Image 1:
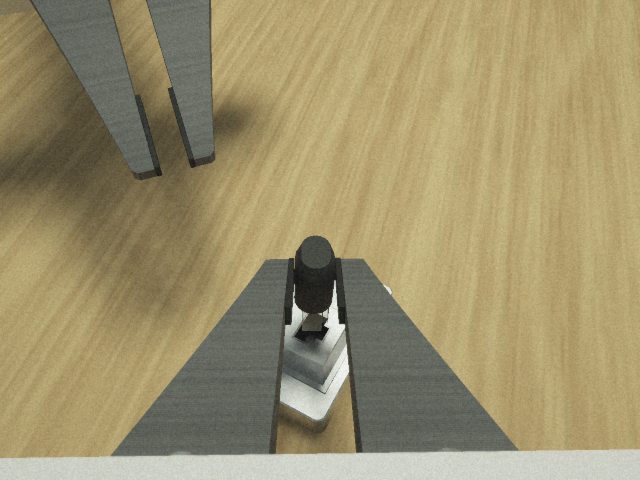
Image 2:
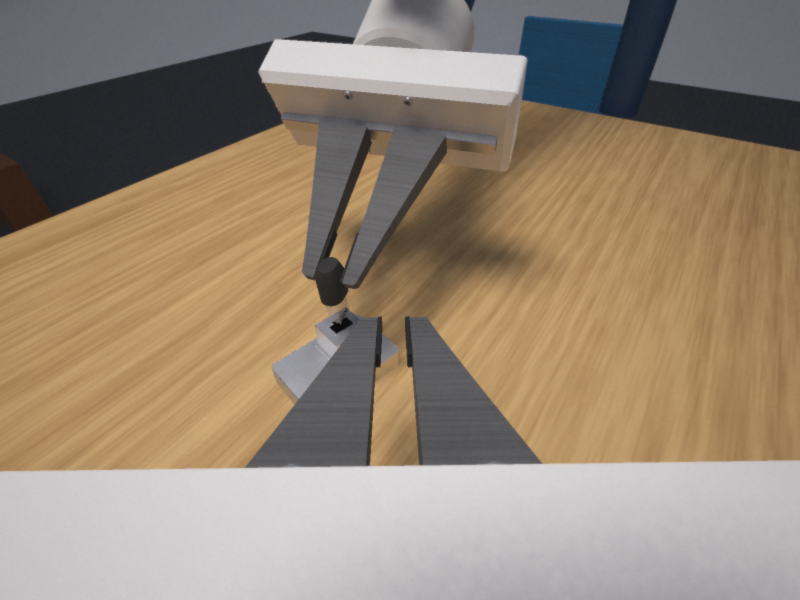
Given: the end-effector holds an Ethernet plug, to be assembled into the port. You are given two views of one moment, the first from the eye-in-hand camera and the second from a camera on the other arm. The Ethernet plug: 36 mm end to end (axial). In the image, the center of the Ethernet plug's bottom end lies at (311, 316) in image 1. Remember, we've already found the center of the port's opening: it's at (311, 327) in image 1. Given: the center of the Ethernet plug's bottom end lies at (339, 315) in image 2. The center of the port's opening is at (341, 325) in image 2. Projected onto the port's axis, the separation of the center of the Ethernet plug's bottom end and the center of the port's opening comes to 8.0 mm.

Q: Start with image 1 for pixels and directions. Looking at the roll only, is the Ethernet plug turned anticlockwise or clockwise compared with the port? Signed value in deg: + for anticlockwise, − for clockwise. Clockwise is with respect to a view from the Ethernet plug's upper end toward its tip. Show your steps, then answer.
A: Across its tip, its midline runs from (298, 316) to (324, 316)
Matched to the port, that would run from (300, 311) to (322, 322)
So it's rolled about 29° anticlockwise
=> 29
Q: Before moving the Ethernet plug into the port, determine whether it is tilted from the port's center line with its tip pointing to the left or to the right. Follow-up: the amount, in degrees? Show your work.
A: Tip at (311, 316)
30 mm back along its center line: (315, 263)
If it were straight, that would be at (310, 266)
The difference has a component of 4.6 px to the right
At about 3.3 px/mm, that's 4.6 / 3.3 = 1.4 mm
Its upper end leans asin(1.4 / 30) = 3° that way, so its tip points to the left
=> left, 3 deg
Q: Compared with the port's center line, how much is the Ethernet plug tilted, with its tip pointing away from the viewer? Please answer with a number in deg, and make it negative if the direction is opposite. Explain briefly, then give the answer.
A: Tip at (311, 316)
30 mm back along its center line: (315, 263)
If it were straight, that would be at (310, 266)
The difference has a component of 3.2 px away from the viewer
At about 2.7 px/mm, that's 3.2 / 2.7 = 1.2 mm
Its upper end leans asin(1.2 / 30) = 2° that way, so its tip points toward the viewer
=> -2
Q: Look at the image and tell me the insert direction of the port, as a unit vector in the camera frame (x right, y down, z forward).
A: [-0.01, 0.62, 0.79]
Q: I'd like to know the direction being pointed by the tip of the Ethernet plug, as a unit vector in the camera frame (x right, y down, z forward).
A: [-0.05, 0.65, 0.76]
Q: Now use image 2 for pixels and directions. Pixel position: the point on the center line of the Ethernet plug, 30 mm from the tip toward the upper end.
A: (329, 273)
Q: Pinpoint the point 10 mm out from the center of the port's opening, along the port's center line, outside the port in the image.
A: (339, 312)
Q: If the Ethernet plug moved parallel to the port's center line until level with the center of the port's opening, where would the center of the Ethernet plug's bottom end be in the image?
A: (341, 325)
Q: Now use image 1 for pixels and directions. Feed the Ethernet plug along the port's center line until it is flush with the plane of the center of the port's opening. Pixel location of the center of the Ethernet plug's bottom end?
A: (311, 327)
